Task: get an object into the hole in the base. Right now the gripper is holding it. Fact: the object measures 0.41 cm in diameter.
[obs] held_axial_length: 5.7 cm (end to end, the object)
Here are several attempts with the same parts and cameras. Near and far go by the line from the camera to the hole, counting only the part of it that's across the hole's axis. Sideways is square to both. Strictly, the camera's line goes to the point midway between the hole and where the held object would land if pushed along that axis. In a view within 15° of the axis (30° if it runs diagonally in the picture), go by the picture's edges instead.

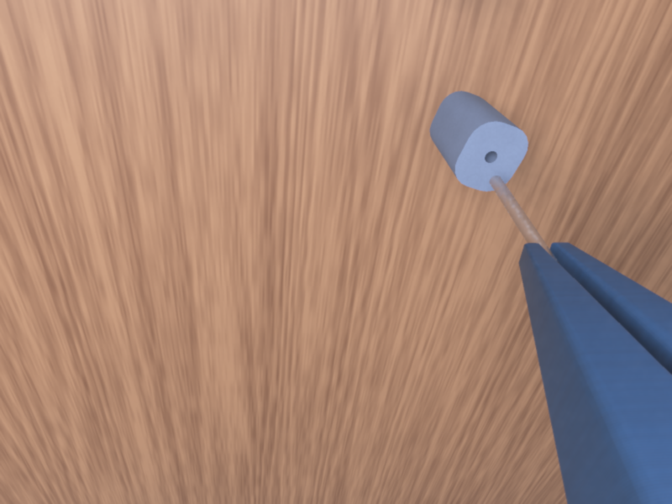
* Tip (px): (494, 179)
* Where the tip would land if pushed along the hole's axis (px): (487, 171)

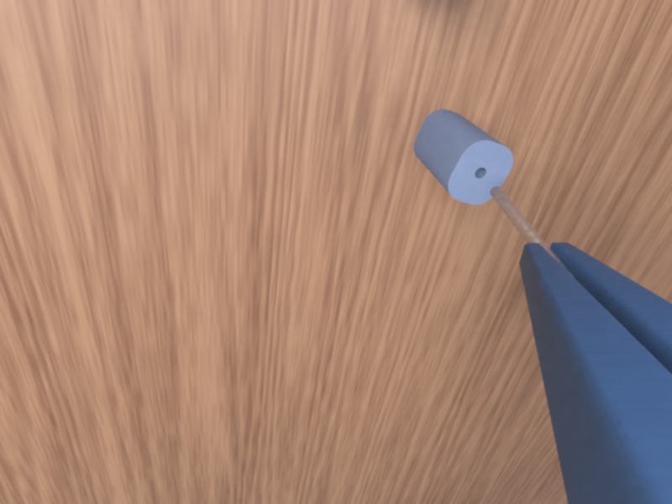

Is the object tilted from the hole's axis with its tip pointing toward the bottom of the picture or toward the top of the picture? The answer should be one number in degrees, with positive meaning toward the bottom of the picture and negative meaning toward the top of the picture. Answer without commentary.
-5
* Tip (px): (495, 190)
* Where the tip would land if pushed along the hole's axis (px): (479, 176)

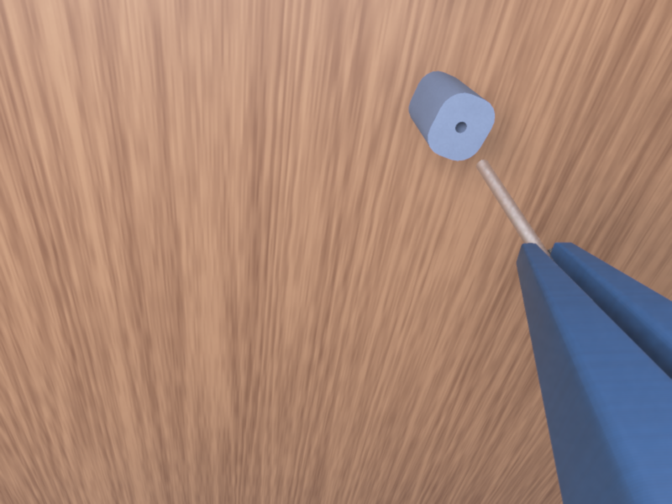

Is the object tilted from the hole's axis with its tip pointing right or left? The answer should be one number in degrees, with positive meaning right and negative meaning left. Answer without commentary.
-11
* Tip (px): (481, 163)
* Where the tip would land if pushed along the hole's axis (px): (457, 136)

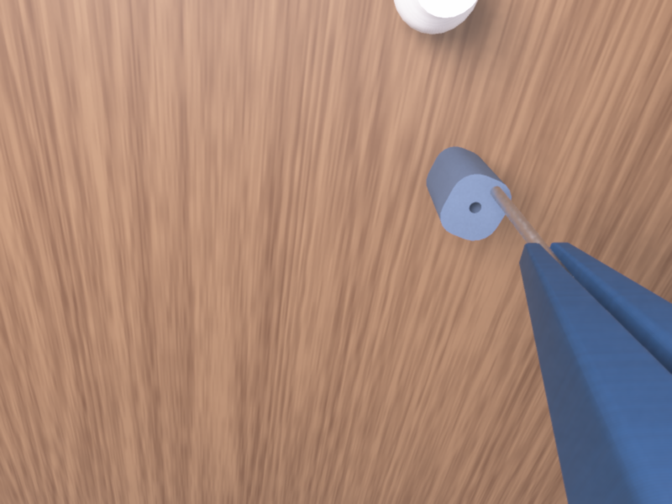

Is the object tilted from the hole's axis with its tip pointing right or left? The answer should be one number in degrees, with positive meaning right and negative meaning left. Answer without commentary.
-6
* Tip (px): (495, 190)
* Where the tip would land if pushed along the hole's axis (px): (492, 187)

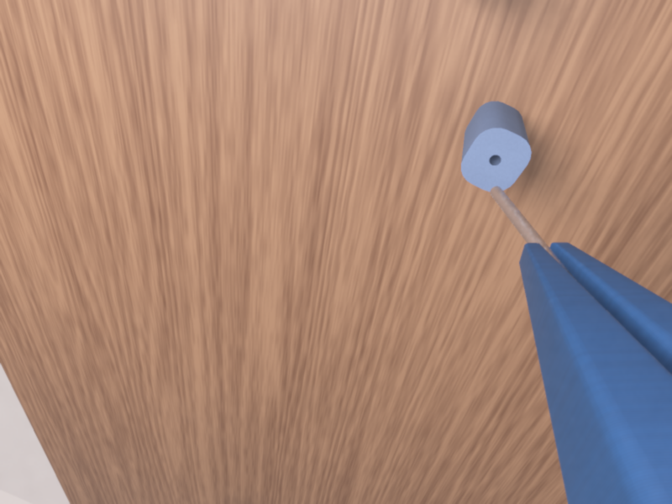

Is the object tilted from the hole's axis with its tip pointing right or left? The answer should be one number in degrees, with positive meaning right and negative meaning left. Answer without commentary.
-18
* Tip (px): (495, 190)
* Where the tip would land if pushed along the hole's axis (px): (493, 167)

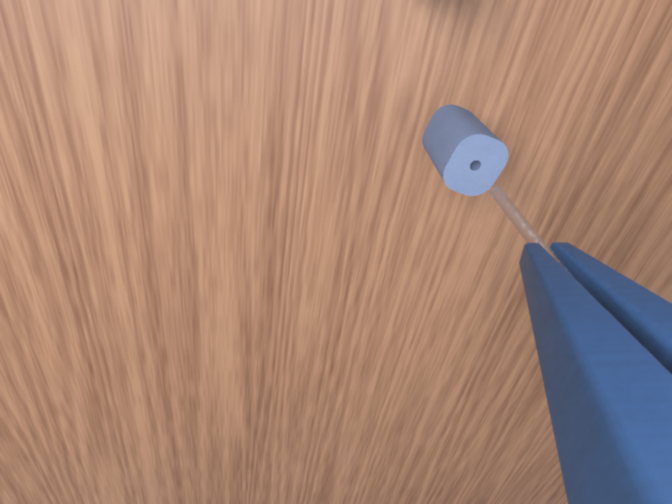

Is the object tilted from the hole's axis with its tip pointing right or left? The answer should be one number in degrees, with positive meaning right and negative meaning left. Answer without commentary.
0
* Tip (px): (495, 190)
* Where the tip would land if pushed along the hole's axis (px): (475, 165)

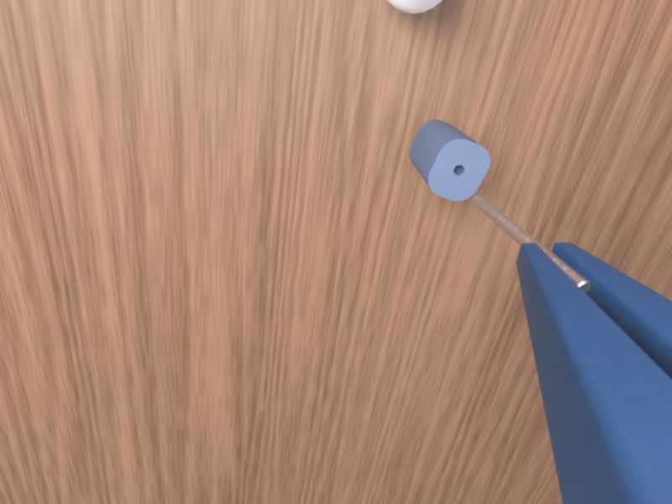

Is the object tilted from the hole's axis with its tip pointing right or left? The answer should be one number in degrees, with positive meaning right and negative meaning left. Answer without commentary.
-8
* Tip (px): (476, 199)
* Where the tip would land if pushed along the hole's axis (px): (454, 176)

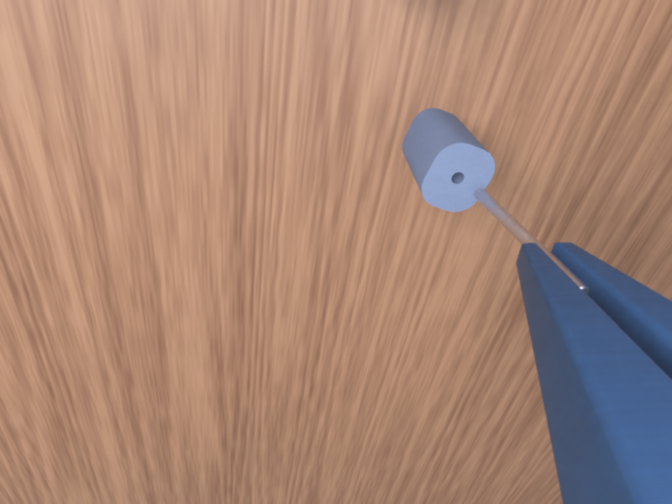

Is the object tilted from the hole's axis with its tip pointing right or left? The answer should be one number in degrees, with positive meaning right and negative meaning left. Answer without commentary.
-6
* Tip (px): (478, 192)
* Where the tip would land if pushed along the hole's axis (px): (477, 190)
